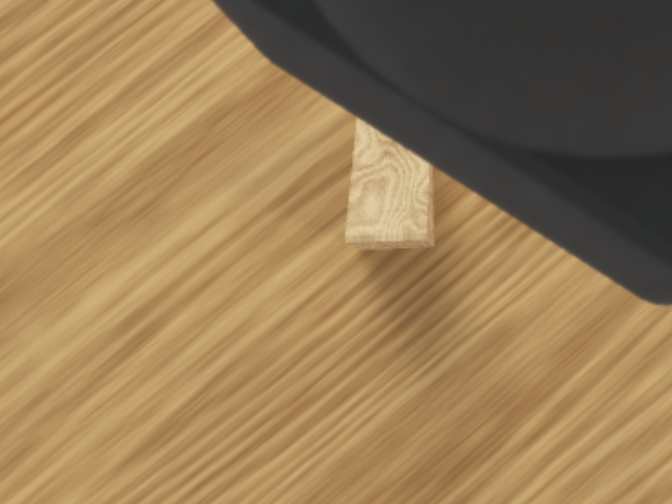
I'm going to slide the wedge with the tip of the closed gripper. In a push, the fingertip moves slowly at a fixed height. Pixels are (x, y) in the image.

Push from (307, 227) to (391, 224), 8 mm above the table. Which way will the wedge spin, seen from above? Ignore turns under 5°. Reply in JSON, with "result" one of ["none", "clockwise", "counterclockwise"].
{"result": "counterclockwise"}
